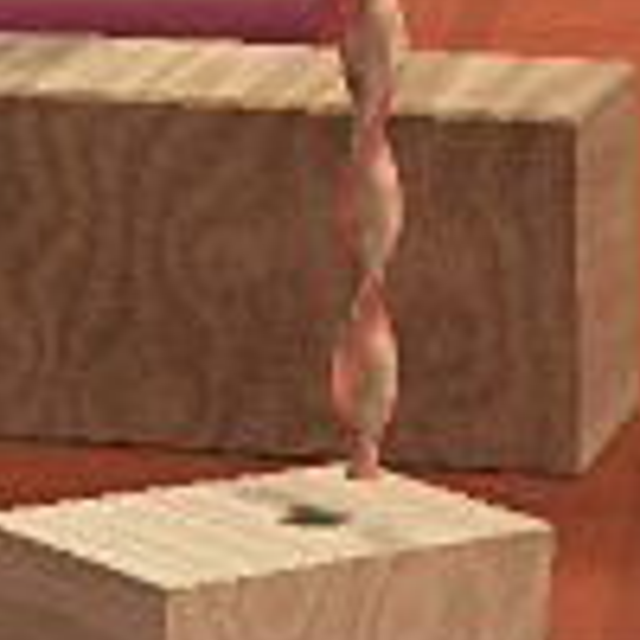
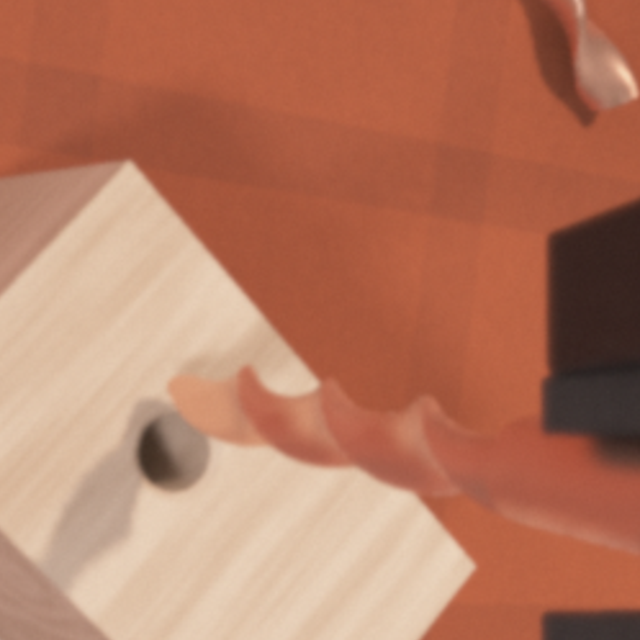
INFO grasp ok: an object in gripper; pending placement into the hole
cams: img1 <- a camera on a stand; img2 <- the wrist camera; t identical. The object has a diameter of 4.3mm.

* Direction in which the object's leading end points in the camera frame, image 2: [-0.47, -0.13, 0.87]
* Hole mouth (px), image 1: (310, 517)
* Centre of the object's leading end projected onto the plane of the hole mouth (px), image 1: (359, 520)
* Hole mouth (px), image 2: (178, 452)
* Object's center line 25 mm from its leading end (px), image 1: (371, 86)
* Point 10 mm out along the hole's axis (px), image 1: (321, 363)
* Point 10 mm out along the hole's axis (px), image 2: (272, 459)
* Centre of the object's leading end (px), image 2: (202, 396)
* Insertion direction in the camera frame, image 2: [-0.61, -0.07, 0.79]
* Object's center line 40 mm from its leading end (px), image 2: (562, 476)
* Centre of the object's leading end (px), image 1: (362, 478)

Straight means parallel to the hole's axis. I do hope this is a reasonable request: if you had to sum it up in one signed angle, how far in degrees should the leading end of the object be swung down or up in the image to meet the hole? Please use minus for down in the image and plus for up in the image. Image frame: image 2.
-4°

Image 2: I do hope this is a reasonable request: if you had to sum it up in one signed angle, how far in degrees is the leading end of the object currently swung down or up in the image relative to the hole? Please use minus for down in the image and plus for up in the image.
+4°
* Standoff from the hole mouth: 2.8 mm

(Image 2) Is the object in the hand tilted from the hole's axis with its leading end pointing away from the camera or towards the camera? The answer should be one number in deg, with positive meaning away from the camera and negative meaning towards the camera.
9
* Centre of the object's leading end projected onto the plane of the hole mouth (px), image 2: (177, 395)
